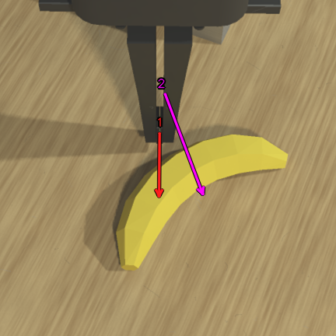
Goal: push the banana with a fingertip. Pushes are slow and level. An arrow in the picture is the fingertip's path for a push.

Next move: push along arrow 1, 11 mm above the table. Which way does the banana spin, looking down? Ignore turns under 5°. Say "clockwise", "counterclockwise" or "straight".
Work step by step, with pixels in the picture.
The push goes from [159, 133] to [159, 196].
In the picture, it goes mostly down.
The center of mass is at [189, 181].
The push's line passes left of the center of mass.
Pushing down, left of the center of mass, turns it counterclockwise.
Answer: counterclockwise
